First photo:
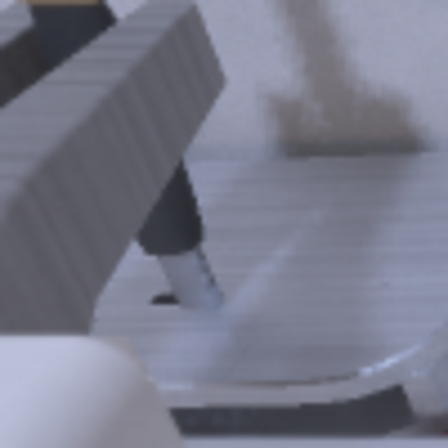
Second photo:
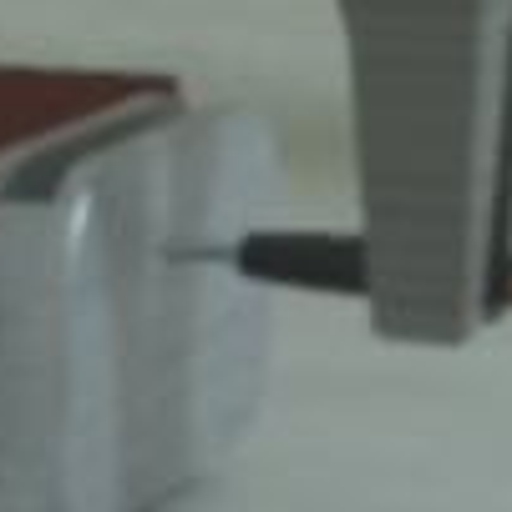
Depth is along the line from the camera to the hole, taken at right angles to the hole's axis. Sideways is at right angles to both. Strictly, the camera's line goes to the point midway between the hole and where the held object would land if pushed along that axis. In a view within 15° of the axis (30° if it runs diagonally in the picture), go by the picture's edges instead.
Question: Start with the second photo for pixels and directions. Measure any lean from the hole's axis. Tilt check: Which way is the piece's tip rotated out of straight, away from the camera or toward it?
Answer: The tip is rotated 4.5° away from the camera.
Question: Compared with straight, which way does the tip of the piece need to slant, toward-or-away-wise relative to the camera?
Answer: Toward the camera
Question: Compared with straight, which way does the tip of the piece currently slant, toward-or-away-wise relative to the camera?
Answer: Away from the camera
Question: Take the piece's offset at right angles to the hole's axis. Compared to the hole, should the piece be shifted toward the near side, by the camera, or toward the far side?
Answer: Toward the far side, 5 mm.
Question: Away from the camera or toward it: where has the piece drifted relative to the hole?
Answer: Toward it
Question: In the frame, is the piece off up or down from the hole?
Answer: up
